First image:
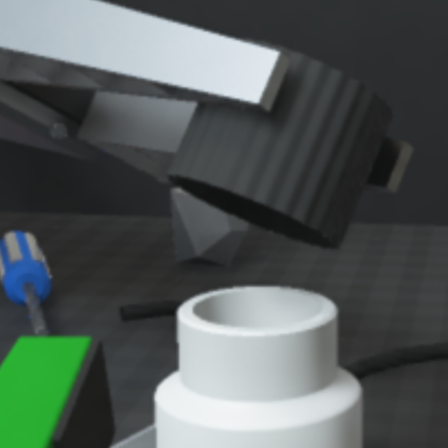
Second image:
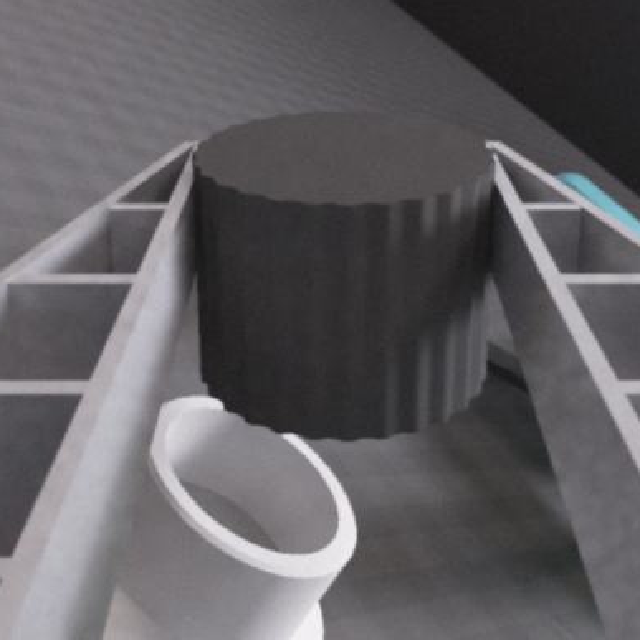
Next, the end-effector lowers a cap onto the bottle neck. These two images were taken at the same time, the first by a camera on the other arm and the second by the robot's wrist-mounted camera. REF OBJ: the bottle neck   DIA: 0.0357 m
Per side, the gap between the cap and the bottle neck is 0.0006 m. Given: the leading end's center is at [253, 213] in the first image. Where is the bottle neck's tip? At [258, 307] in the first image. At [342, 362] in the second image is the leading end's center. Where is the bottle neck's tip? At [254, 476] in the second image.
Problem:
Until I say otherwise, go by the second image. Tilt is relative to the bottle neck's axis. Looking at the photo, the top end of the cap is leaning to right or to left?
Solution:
left
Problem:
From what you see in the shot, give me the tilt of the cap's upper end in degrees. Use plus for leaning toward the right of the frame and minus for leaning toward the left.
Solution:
-29°
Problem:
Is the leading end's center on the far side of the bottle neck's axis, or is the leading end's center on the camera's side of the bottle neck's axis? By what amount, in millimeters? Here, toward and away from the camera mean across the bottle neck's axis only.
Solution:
Far side, 2 mm
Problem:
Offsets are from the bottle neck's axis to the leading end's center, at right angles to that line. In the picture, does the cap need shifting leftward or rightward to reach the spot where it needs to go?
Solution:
It needs shifting leftward.
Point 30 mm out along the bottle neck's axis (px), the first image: [255, 176]
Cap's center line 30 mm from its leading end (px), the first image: [305, 89]
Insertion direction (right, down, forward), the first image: [-0.02, 0.96, 0.27]
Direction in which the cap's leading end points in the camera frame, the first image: [-0.37, 0.92, -0.12]
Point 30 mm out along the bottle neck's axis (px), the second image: [359, 318]
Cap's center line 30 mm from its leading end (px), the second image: [343, 164]
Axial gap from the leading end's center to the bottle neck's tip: 22 mm
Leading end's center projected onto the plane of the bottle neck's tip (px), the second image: [265, 477]
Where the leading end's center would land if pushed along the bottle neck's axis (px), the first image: [255, 310]
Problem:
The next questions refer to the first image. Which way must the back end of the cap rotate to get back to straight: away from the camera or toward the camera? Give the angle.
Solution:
Toward the camera, 20°
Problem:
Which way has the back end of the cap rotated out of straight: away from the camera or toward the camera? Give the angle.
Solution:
Away from the camera, 20°
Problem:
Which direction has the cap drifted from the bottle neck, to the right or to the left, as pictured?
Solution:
It has drifted to the left.
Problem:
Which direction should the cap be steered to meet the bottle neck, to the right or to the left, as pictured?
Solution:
It should be steered to the right.
